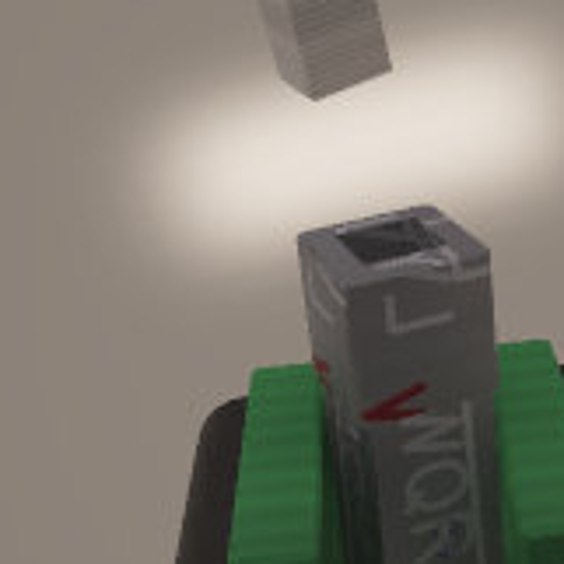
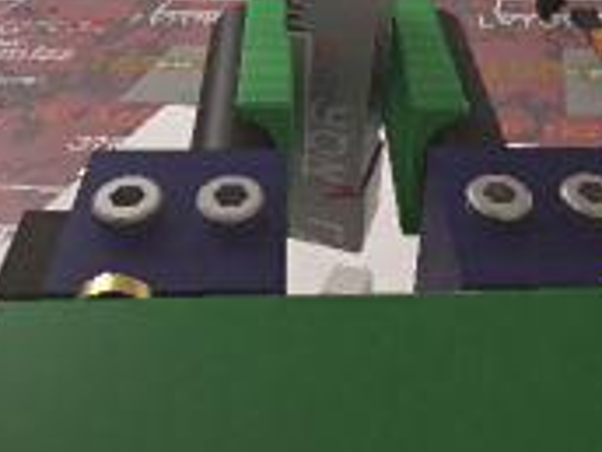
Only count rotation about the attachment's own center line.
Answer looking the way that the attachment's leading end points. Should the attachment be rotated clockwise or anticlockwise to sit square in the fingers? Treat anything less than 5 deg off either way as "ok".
anticlockwise

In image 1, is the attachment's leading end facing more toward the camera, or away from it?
toward

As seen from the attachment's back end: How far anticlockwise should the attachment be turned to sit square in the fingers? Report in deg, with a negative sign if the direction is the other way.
19
